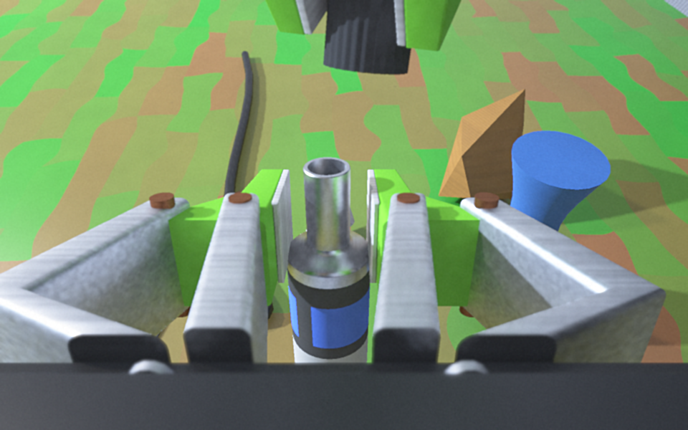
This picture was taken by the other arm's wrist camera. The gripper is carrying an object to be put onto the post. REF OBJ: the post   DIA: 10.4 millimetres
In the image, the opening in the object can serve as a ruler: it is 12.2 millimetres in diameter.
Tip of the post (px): (326, 166)
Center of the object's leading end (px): (365, 68)
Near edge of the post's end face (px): (325, 177)
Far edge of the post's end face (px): (327, 156)
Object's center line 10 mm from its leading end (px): (371, 10)
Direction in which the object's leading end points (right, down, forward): [-0.09, 0.91, 0.41]
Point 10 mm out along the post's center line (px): (325, 123)
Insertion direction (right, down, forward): [0.00, 0.85, 0.53]
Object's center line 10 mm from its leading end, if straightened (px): (366, 10)
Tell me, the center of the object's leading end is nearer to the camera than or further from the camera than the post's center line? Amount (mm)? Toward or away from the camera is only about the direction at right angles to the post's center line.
2.3 mm nearer
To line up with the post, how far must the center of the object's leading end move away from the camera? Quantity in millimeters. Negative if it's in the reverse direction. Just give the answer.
2.3
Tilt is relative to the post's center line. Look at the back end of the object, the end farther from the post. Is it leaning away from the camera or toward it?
Away
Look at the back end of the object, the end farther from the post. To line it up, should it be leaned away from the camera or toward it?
Toward it
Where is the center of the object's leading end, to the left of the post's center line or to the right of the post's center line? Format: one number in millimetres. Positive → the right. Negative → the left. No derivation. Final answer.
7.9
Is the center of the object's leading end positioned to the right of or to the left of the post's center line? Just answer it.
Right
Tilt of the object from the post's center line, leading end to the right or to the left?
Left
